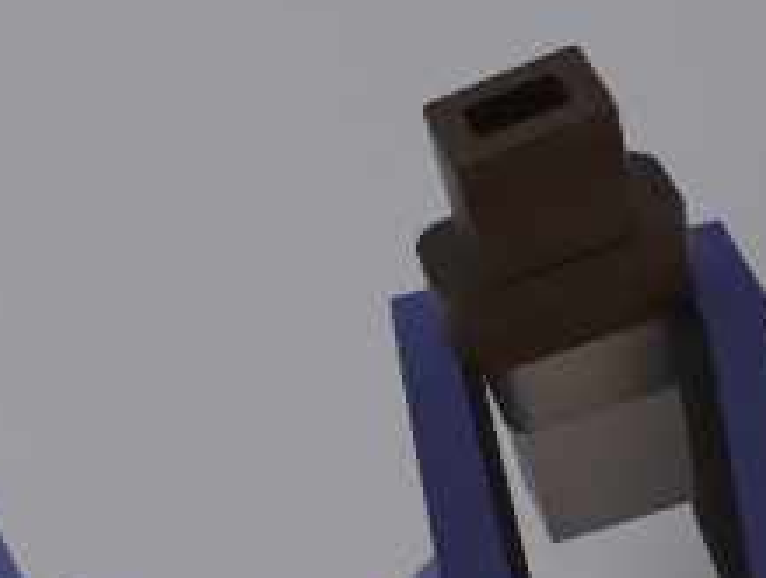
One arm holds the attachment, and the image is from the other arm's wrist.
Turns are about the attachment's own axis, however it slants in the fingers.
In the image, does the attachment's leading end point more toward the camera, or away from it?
Toward
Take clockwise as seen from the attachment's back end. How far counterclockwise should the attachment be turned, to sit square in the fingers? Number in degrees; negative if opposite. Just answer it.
8
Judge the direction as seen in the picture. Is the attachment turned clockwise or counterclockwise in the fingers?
Counterclockwise
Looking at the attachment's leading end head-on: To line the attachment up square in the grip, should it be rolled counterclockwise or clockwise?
Clockwise
